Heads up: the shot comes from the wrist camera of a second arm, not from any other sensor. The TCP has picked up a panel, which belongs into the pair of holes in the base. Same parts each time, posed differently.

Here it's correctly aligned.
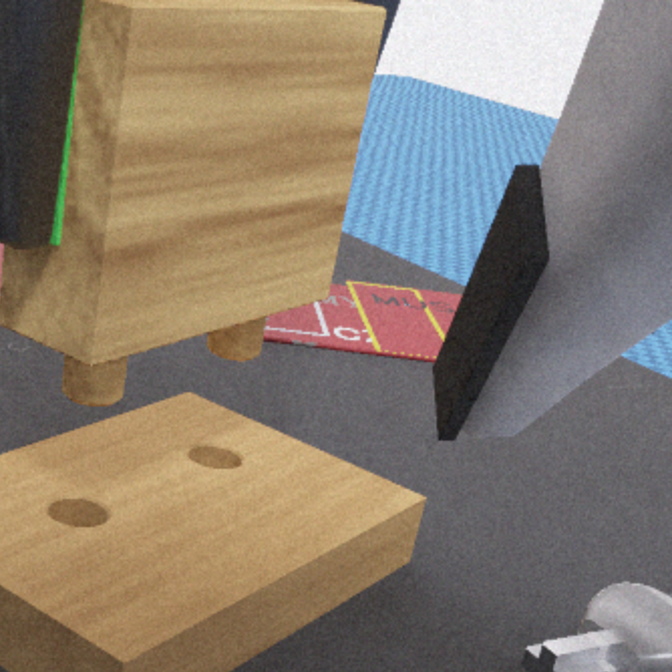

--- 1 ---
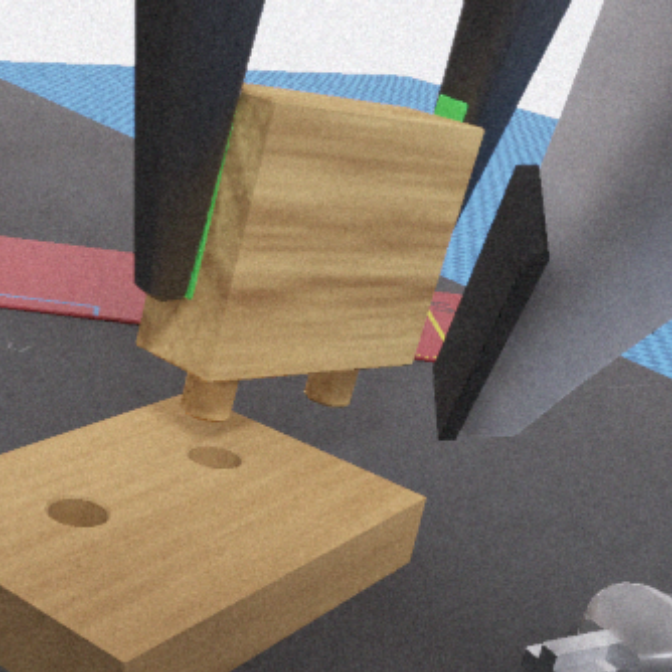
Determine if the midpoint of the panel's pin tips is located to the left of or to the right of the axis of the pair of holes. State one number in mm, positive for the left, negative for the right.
-15.4

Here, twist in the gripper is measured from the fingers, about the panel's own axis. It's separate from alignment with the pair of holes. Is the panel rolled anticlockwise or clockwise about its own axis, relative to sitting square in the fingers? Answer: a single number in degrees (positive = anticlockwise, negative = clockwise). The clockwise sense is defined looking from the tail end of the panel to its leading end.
0

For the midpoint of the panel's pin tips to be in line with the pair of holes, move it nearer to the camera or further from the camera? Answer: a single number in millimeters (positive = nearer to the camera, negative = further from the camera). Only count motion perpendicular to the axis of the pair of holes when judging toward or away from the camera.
29.5
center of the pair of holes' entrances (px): (150, 481)
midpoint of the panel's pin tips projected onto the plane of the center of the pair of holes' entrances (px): (265, 418)
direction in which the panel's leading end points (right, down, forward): [-0.20, 0.90, 0.38]
